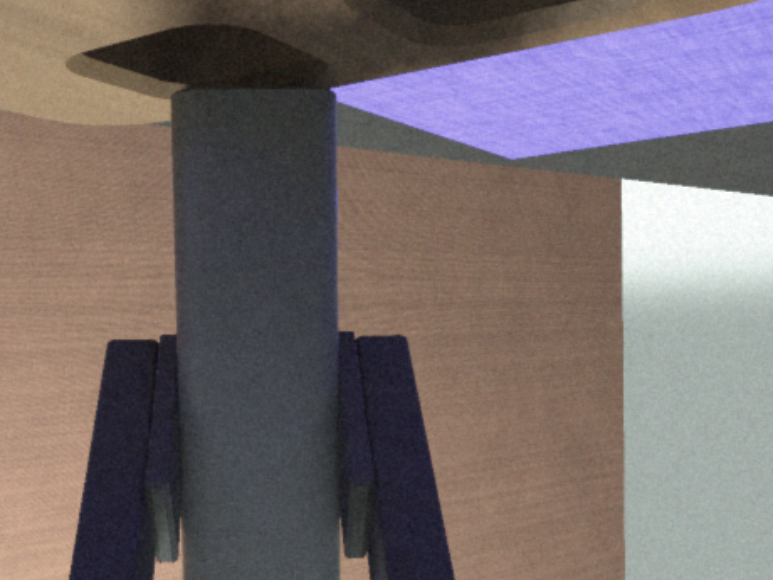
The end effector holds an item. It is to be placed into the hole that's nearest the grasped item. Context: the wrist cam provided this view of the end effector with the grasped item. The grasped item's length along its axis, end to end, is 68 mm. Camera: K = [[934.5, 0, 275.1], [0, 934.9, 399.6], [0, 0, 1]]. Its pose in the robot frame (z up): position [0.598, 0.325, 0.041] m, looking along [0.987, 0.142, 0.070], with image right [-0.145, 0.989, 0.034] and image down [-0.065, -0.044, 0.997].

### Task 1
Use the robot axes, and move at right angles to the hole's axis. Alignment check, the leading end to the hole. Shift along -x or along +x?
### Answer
-x
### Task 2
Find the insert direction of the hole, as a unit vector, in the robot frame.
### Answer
[0.00, 0.00, -1.00]
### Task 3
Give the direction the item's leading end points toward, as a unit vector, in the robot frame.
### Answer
[-0.03, 0.01, -1.00]
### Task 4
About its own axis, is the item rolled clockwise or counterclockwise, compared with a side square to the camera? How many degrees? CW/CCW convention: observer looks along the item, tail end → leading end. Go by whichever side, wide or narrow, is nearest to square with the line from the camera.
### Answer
0°
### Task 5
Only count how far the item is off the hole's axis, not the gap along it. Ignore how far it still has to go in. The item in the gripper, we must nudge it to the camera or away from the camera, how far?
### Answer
To the camera, 6.2 mm.
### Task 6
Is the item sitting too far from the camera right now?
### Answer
Yes
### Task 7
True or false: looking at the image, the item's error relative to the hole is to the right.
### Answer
True
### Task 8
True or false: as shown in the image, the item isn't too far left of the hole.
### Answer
True
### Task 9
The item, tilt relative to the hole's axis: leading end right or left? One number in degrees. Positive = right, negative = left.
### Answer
1
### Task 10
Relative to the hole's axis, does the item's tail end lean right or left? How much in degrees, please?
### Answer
Left, 1°
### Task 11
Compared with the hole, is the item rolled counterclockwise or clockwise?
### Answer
Clockwise
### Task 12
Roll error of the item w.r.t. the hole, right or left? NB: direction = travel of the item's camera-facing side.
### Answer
Right
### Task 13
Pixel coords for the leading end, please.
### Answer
[253, 104]
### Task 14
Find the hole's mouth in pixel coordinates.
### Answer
[199, 67]
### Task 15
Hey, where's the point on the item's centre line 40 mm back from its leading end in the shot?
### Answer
[260, 530]
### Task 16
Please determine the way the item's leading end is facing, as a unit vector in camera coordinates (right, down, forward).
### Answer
[-0.01, -0.99, -0.10]
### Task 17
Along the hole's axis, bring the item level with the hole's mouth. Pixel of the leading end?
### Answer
[253, 85]
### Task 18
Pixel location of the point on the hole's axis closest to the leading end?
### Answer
[199, 87]
